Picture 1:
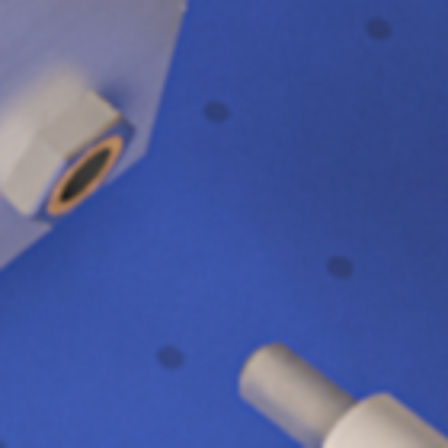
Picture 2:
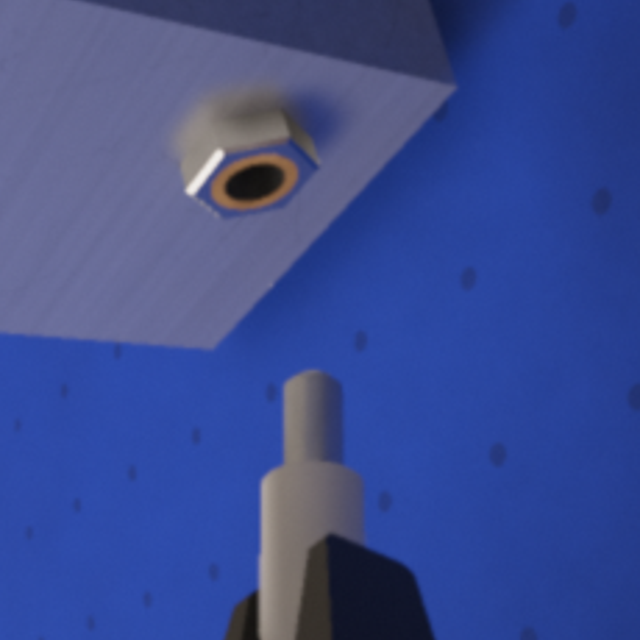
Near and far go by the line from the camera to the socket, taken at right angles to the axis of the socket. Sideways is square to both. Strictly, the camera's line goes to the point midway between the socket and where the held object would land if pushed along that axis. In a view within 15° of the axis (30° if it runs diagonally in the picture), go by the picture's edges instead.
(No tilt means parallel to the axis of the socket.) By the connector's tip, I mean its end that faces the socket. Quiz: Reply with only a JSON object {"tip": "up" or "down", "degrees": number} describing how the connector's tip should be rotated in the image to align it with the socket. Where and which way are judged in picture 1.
{"tip": "up", "degrees": 5}

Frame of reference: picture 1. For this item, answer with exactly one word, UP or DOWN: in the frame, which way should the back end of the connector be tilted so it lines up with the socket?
DOWN

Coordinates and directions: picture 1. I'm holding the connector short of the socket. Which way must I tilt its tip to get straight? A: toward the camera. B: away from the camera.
A

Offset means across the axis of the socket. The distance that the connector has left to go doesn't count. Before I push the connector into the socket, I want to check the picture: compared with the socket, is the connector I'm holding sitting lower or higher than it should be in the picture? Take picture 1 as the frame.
lower
